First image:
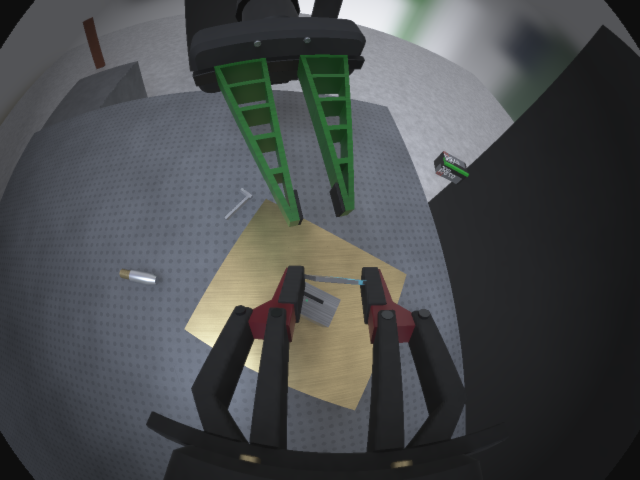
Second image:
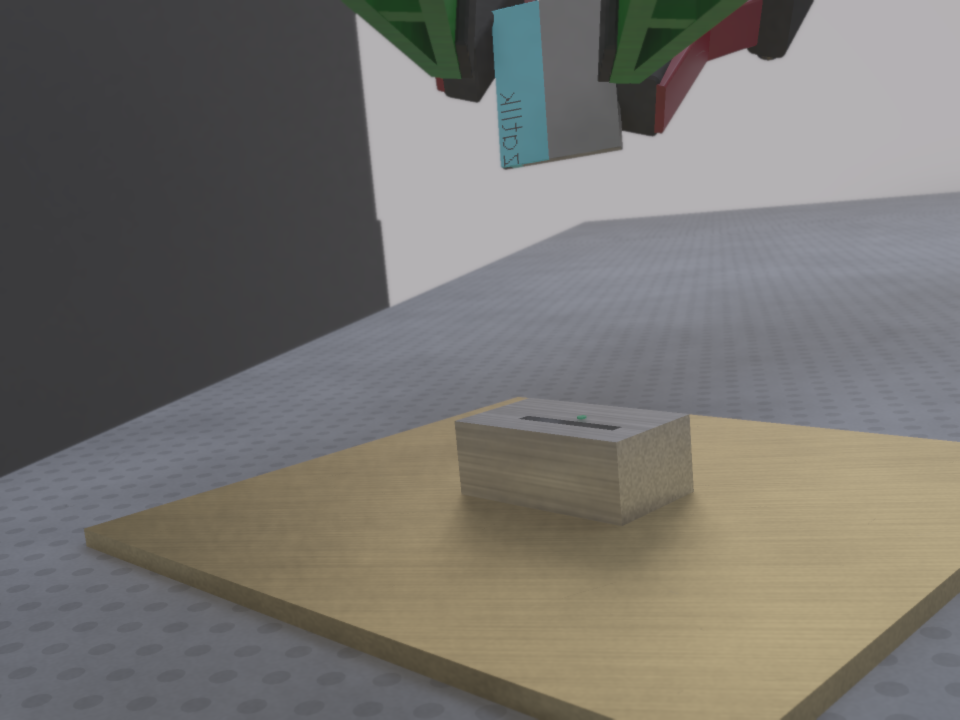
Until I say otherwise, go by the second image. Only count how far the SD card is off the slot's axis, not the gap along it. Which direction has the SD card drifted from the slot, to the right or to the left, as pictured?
It has drifted to the right.

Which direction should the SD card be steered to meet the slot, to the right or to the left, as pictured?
It should be steered to the left.

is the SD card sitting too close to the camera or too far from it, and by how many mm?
too close to the camera, 3 mm

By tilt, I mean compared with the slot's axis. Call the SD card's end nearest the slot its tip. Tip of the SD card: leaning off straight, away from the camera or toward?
Toward
